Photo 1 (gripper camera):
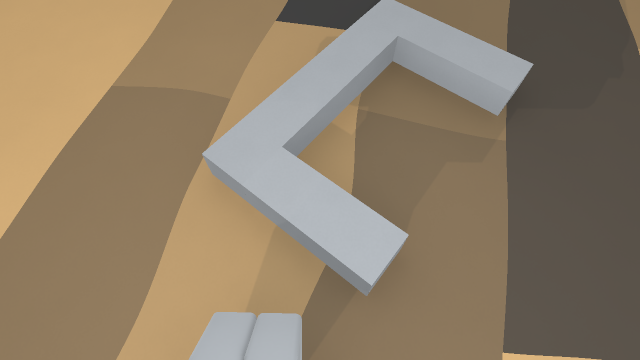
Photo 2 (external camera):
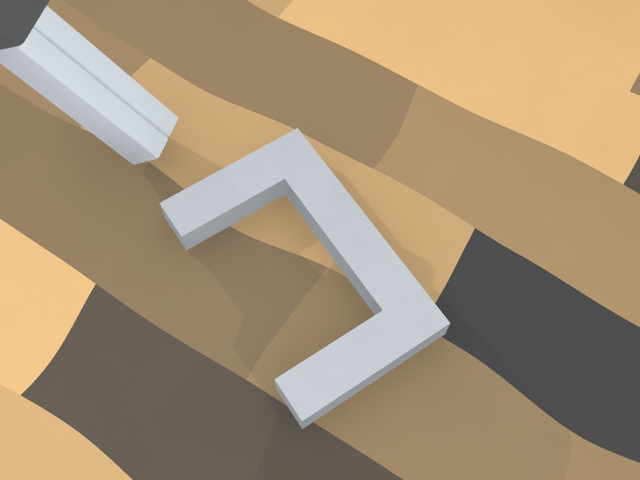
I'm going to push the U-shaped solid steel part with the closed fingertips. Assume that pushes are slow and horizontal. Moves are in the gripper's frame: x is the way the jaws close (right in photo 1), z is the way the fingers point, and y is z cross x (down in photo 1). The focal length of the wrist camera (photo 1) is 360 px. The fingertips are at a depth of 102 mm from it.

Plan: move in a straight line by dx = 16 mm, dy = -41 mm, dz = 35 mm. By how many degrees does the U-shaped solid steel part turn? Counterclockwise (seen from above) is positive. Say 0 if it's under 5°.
0

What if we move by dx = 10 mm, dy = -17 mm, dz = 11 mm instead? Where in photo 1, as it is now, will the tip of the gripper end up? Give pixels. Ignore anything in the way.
(297, 276)

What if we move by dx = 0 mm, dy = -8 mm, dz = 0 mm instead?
(257, 323)

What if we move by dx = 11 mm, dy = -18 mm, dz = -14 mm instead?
(293, 318)

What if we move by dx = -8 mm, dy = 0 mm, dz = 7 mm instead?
(237, 331)

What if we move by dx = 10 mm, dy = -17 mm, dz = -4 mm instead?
(291, 301)
